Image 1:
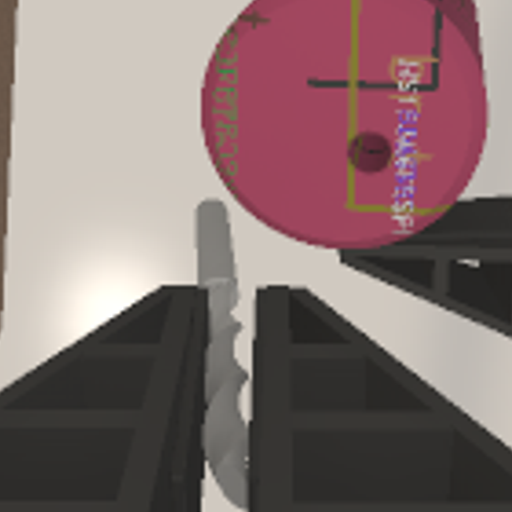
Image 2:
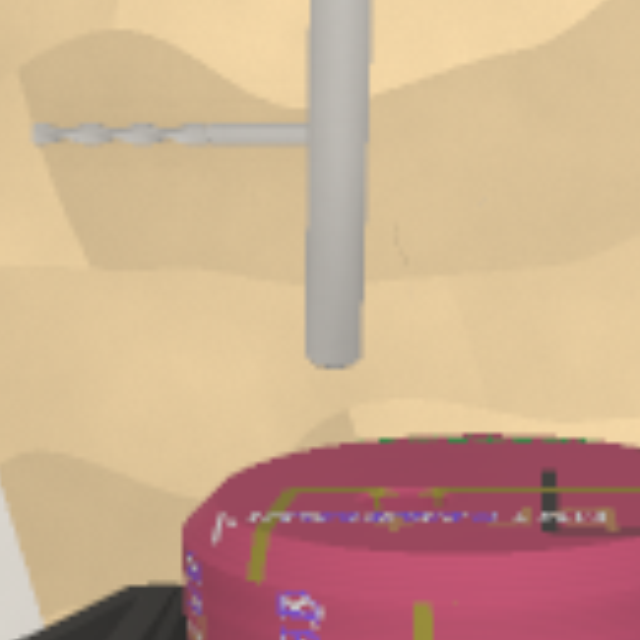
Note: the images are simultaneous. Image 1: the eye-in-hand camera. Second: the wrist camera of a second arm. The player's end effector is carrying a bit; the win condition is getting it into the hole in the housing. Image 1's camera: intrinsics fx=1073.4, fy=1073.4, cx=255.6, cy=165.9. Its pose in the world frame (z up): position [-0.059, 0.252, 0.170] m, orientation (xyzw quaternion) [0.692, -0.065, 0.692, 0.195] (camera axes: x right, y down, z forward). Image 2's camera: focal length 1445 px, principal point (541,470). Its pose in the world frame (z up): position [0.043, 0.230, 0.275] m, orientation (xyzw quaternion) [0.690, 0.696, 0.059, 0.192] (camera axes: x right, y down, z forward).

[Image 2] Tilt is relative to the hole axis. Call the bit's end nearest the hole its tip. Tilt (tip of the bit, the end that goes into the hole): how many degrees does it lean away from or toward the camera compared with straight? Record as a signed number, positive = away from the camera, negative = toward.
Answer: 14°
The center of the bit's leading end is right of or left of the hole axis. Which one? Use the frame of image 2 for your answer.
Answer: Left
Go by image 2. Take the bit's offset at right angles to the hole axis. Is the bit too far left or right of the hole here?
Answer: left
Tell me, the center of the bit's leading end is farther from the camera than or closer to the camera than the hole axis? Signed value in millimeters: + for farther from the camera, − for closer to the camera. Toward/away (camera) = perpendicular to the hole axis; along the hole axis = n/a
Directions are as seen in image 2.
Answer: 21.4
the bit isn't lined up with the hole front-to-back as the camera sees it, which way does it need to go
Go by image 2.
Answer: forward, toward the camera
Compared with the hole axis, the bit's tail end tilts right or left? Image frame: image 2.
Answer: Right
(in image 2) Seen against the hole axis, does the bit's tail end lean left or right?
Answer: Right
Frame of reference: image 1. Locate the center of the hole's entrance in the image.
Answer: (369,154)
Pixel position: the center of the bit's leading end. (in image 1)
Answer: (211,213)
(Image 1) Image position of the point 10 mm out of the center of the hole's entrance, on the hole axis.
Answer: (363,179)
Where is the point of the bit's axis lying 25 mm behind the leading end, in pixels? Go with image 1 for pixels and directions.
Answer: (217,278)
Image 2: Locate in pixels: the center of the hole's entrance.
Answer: (404,498)
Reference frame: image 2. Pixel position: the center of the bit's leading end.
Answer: (333,360)
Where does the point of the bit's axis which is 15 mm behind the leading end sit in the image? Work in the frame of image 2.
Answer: (337,174)
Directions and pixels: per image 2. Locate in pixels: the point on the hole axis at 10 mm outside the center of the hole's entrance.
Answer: (401,348)
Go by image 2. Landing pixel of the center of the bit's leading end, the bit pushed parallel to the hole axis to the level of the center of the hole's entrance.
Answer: (335,436)
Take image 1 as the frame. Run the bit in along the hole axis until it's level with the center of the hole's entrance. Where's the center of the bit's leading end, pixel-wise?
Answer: (220,196)
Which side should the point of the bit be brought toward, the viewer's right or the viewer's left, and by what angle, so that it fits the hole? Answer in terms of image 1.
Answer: The viewer's right, 11°
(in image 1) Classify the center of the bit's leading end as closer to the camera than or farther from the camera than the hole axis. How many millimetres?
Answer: 14.1 mm farther
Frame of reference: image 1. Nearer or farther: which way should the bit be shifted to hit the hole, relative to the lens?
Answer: Nearer
